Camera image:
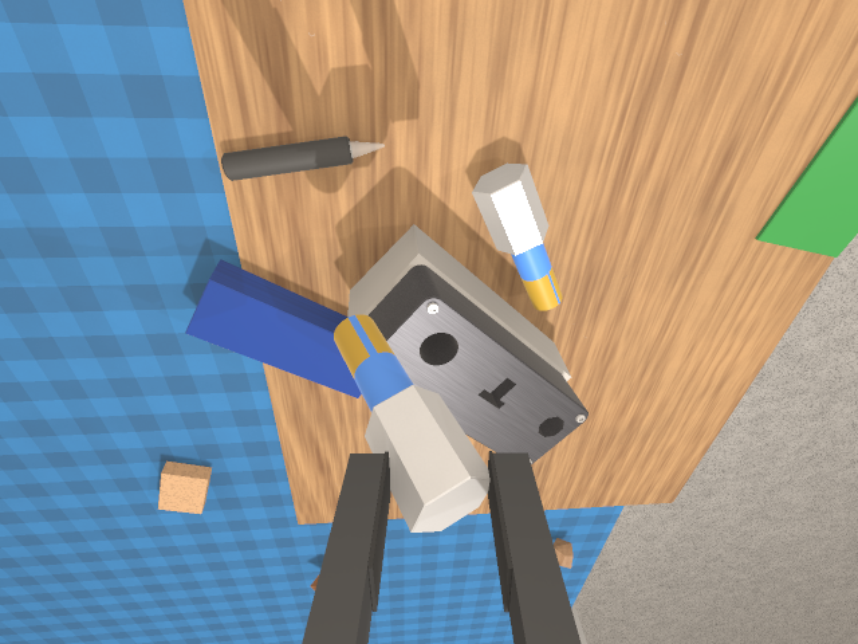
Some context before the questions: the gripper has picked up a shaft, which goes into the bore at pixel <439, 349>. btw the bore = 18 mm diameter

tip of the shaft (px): (354, 331)
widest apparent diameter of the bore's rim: 40 px
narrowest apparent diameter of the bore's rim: 32 px
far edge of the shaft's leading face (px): (357, 346)
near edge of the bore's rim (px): (436, 333)
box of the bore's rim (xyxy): [419, 332, 458, 365]
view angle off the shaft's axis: 47°
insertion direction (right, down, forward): [-0.18, -0.51, 0.84]
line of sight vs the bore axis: 37°
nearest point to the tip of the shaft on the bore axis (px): (442, 358)
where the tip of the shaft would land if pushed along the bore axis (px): (353, 323)
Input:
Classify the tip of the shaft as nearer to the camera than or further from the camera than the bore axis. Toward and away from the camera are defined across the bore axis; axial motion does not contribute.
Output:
nearer
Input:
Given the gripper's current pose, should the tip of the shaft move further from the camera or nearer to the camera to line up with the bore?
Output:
further
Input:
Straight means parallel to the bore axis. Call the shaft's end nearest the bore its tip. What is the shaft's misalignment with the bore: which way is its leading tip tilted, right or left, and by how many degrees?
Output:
Left, 16 degrees
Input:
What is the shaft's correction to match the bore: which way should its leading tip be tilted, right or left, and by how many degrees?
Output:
Right, 16 degrees
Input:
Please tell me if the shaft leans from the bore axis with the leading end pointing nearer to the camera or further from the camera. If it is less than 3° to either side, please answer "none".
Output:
nearer
